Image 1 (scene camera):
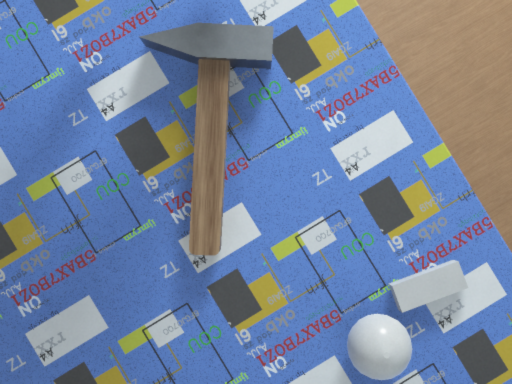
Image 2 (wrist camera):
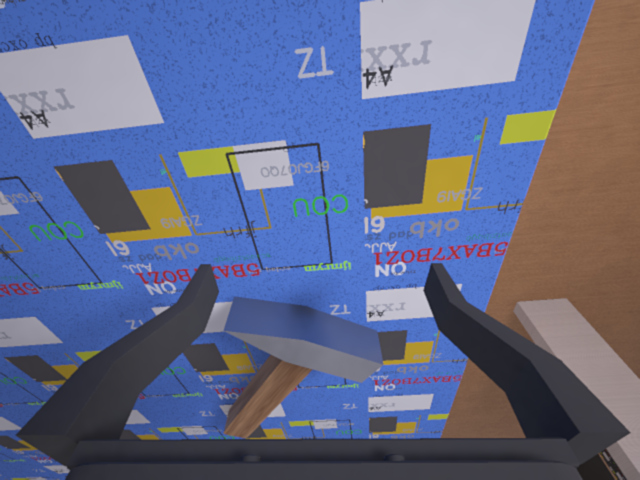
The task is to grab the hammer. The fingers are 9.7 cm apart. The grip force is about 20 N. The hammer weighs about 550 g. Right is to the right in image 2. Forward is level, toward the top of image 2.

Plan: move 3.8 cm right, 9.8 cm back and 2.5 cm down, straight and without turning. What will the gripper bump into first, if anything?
The hammer
